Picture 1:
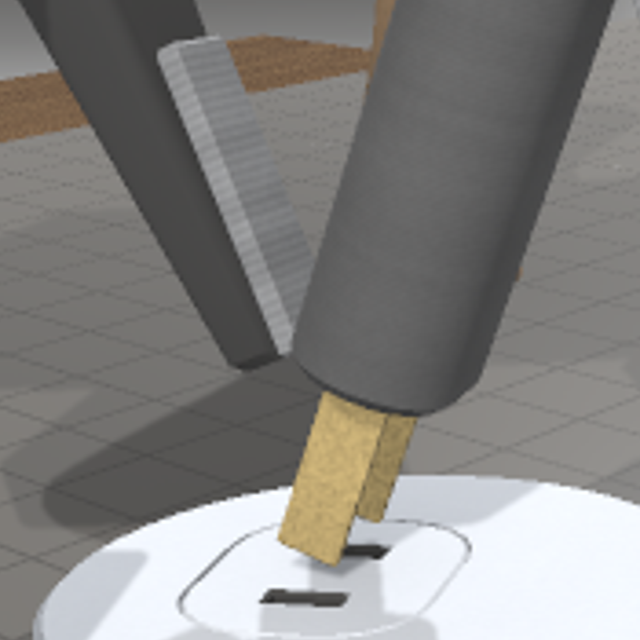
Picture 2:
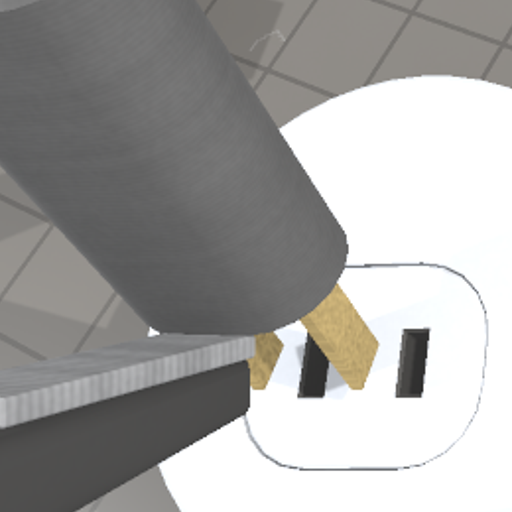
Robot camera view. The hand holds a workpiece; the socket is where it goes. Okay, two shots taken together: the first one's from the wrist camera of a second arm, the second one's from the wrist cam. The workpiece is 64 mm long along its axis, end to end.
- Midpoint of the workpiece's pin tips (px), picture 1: x=330, y=532
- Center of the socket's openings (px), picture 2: x=363, y=363

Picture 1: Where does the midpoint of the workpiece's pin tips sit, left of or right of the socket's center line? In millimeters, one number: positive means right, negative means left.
+0.6
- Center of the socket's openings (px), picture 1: x=327, y=573
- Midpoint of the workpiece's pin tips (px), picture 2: x=318, y=368
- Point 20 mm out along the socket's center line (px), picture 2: x=276, y=327
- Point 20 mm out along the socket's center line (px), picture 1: x=311, y=375

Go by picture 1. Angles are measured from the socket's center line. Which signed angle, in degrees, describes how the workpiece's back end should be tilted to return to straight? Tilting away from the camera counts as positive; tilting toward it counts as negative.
+7°

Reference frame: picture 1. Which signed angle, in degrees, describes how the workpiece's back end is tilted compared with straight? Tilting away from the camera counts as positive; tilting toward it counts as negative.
-7°

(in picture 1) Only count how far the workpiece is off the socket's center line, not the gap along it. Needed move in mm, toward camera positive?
4.5 mm

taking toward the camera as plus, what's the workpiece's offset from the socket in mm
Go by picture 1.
-4.5 mm
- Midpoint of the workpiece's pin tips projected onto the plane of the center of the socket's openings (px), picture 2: x=329, y=372
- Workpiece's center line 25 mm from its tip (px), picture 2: x=218, y=238
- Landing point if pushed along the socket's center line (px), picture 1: x=332, y=556
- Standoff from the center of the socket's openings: 2.6 mm

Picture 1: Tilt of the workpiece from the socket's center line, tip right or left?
Left
